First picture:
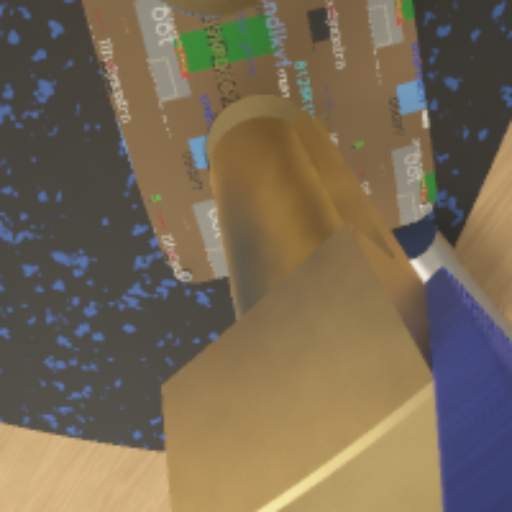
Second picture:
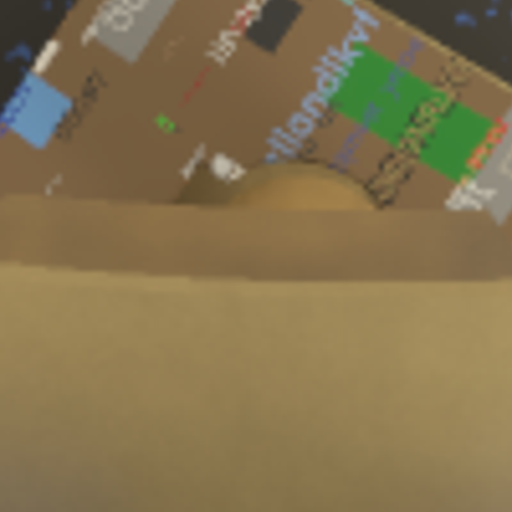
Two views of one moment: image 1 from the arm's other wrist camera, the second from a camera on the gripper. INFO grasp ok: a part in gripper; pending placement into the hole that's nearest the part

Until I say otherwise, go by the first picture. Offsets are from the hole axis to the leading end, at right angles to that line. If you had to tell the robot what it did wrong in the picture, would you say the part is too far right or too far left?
I'd say it's too far left.

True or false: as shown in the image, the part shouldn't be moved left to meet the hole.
True

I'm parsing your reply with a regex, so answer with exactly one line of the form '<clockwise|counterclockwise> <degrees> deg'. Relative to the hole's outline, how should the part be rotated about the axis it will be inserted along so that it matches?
clockwise 32 deg
